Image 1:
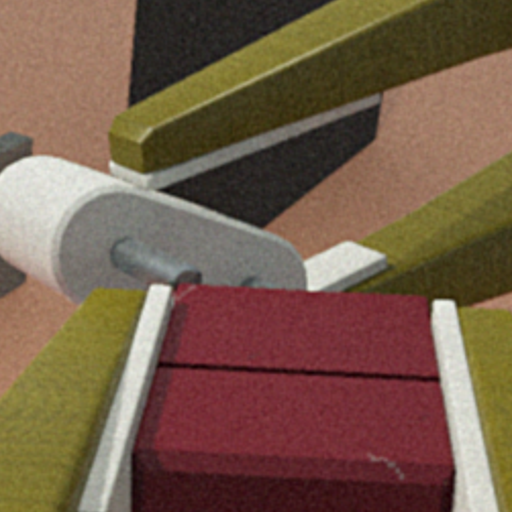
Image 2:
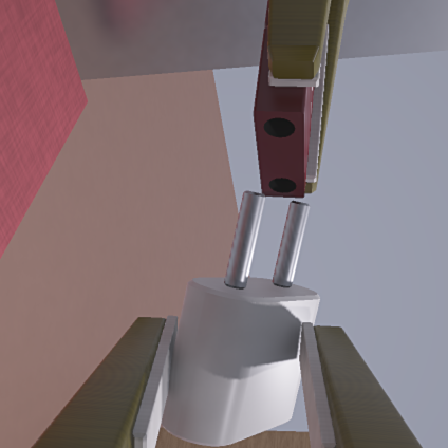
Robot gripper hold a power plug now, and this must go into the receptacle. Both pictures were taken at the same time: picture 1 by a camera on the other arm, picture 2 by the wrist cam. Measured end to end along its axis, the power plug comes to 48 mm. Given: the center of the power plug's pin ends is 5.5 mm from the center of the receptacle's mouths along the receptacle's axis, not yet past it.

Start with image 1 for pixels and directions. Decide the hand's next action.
Tilt the power plug's back end 30.3° right and 12.5° to the near side, pivoting on its tip. Twist it 21.8° clockwise, as seen from its back end. Shift the power plug 5.4 mm right. Then guide it straight in.
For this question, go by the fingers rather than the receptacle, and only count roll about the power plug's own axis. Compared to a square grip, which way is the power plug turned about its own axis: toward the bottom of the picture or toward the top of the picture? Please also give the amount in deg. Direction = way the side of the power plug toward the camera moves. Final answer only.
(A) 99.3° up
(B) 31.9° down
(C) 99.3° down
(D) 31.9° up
D
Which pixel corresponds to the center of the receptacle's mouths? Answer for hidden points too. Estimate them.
[301, 326]
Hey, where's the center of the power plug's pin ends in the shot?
[256, 304]
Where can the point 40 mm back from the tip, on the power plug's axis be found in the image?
[125, 242]
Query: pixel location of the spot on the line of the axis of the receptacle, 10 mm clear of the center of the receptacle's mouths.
[303, 291]
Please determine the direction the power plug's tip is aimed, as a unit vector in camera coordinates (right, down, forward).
[0.51, 0.19, -0.84]
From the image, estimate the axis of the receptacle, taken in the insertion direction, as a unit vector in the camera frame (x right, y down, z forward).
[-0.01, 0.37, -0.93]
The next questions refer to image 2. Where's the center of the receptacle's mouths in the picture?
[281, 158]
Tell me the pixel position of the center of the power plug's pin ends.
[279, 197]
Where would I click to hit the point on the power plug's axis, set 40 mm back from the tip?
[236, 386]
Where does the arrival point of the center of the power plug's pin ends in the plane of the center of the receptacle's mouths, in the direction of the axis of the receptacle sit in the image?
[281, 174]
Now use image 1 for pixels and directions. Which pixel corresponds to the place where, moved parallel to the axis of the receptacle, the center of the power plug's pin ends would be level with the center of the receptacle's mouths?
[253, 324]
